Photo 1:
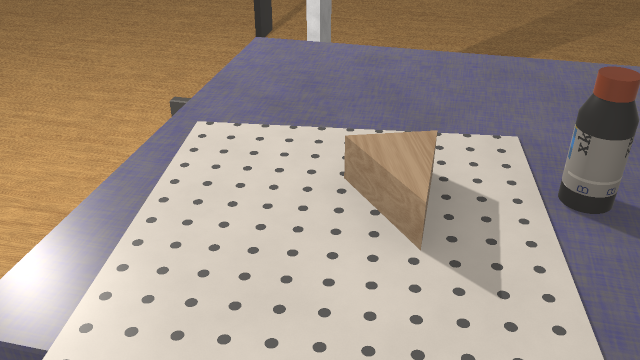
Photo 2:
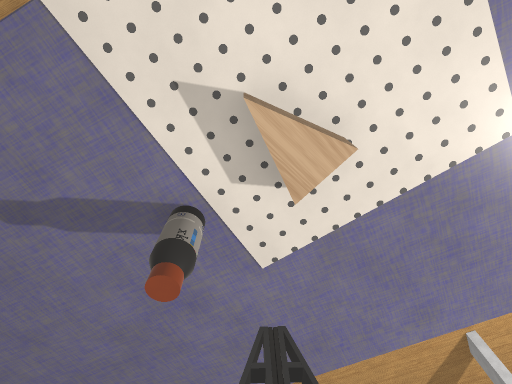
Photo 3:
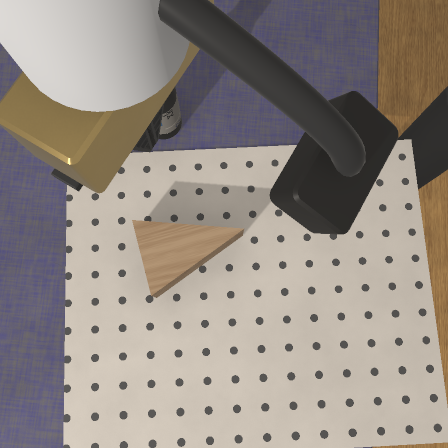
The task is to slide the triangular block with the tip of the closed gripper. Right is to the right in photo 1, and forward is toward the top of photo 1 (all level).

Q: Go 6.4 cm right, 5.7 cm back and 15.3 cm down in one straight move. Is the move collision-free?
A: Yes
